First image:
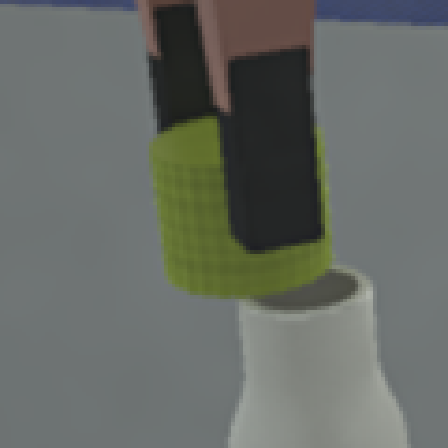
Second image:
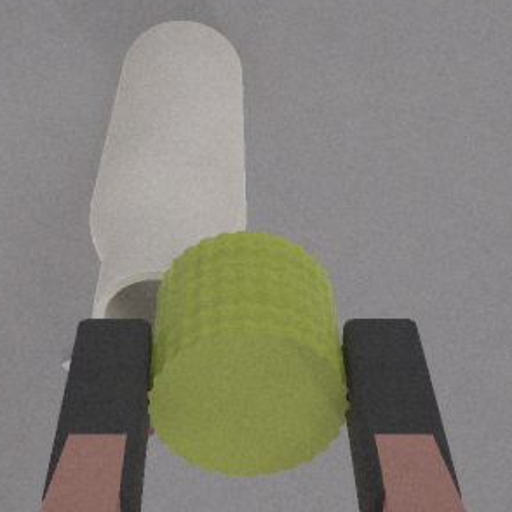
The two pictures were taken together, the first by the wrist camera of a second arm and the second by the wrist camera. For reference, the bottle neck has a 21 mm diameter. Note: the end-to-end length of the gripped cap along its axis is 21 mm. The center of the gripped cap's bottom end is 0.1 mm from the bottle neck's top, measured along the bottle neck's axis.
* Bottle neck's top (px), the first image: (304, 288)
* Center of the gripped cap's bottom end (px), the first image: (249, 265)
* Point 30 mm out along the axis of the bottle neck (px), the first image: (287, 100)
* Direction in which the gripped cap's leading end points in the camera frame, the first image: [0.07, 0.90, 0.44]
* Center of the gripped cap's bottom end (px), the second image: (245, 301)
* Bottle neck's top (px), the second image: (158, 321)
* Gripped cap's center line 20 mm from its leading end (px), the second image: (247, 400)
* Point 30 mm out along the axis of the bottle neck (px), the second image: (142, 484)
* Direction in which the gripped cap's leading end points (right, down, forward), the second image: [0.00, -0.47, 0.88]
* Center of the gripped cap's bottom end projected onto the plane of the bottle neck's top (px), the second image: (245, 300)
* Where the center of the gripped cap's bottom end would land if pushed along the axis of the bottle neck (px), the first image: (249, 265)
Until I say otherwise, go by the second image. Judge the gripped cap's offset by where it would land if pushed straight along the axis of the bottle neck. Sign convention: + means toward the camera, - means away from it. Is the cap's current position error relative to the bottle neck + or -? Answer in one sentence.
The error is +.
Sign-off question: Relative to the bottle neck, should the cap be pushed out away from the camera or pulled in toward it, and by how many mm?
Out away from the camera, 5.0 mm
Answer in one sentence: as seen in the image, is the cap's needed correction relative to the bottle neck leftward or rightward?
Its needed correction is leftward.
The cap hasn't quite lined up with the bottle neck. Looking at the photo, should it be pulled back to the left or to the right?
It should be pulled back to the left.
